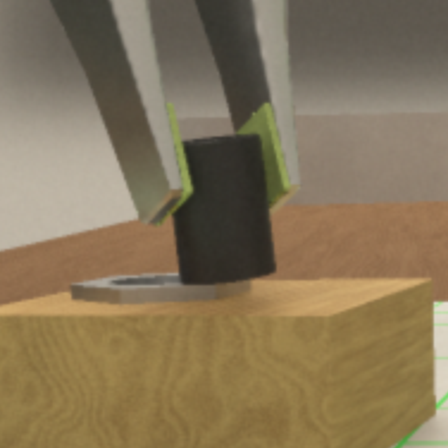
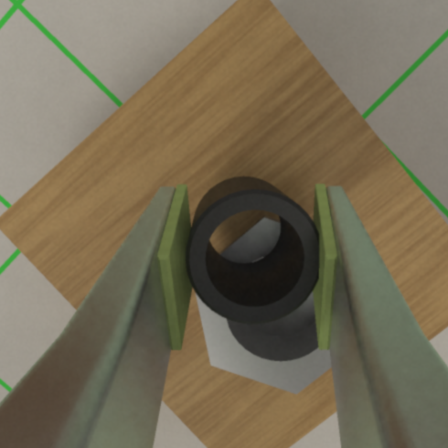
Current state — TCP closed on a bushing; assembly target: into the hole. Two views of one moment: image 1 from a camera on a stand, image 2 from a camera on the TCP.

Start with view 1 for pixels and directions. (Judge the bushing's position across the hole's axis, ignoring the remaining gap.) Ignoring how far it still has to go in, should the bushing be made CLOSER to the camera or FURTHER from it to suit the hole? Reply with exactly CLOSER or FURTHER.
FURTHER
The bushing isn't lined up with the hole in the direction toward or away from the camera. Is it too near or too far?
Too near
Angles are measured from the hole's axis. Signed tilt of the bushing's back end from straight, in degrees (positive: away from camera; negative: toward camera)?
-3°
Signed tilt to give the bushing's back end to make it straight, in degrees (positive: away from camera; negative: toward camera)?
+3°
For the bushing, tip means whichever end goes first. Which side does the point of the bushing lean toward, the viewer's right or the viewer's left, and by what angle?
The viewer's right, 5°
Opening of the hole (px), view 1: (162, 279)
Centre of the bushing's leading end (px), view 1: (228, 276)
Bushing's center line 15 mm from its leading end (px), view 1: (220, 207)
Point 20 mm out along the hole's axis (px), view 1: (160, 189)
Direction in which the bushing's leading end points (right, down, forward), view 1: [0.10, 0.99, 0.08]
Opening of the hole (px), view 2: (281, 308)
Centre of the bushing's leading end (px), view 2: (244, 227)
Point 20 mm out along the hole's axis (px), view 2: (283, 344)
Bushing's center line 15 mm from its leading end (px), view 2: (248, 241)
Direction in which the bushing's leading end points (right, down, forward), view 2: [-0.10, -0.19, 0.98]
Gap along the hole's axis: 0.12 cm
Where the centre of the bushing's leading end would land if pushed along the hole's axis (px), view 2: (244, 226)
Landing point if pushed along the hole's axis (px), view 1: (228, 282)
